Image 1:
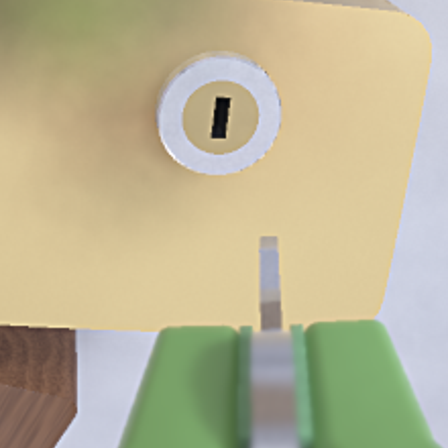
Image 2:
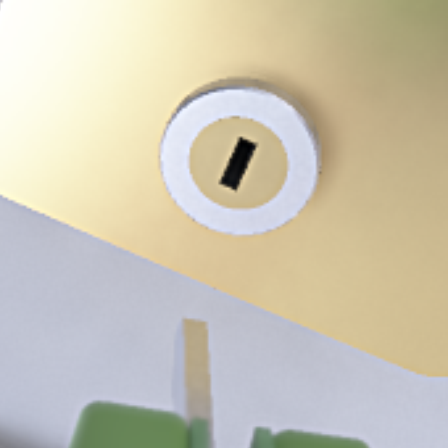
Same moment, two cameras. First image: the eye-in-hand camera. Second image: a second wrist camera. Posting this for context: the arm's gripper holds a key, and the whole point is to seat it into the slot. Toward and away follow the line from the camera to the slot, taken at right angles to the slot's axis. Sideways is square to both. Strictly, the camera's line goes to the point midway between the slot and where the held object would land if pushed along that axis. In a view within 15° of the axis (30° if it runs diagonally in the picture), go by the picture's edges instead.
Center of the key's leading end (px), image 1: (268, 243)
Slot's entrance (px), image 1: (220, 117)
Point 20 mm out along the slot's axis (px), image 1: (241, 161)
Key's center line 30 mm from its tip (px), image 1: (273, 394)
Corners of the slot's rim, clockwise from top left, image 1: (215, 96), (230, 97), (225, 138), (210, 137)
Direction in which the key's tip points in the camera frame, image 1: [-0.01, -0.38, 0.93]
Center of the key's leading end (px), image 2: (187, 335)
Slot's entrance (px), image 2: (238, 163)
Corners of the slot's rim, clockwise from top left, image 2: (239, 136), (257, 144), (236, 190), (218, 183)
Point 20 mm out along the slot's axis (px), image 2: (214, 230)
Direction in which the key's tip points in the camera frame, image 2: [-0.01, -0.38, 0.93]
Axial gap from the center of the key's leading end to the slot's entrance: 45 mm
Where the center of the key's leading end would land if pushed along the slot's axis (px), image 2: (248, 158)
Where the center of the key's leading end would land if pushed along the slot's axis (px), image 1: (214, 124)

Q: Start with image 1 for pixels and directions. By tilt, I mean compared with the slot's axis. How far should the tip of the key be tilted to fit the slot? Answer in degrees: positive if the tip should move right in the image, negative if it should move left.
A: -11°

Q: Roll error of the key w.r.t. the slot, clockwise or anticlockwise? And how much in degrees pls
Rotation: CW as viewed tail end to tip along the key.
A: Anticlockwise, 10°

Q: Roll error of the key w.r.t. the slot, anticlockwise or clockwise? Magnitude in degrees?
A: Anticlockwise, 10°

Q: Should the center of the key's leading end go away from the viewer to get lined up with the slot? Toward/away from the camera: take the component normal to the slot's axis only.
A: No

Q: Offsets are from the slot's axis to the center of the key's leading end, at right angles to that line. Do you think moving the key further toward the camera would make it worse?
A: No

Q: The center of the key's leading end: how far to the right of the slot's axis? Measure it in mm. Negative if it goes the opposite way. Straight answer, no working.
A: -1

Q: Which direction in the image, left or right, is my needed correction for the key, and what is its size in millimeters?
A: Right, 1 mm
